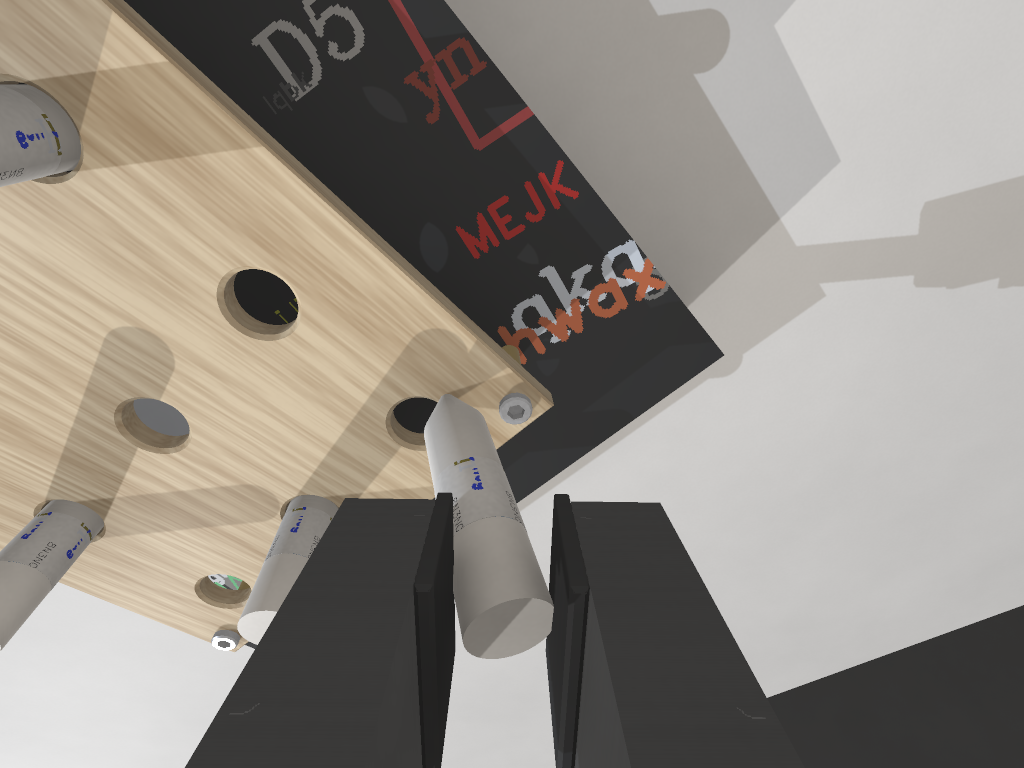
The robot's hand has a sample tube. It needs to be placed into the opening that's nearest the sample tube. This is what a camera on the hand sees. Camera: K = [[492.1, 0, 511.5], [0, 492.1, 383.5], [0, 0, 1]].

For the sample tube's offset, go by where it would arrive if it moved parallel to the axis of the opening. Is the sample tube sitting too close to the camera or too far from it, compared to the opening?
Too close
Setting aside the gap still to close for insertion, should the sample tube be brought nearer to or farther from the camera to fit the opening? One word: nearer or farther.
farther
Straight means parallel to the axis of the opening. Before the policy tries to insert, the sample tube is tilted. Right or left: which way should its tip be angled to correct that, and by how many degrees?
Right, 11 degrees
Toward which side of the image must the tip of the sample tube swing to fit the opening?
Right
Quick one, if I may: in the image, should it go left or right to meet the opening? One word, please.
left
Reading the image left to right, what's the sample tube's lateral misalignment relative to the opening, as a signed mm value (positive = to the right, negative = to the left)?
+4.6 mm
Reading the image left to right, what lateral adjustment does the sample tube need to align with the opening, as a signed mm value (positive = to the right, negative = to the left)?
-4.6 mm
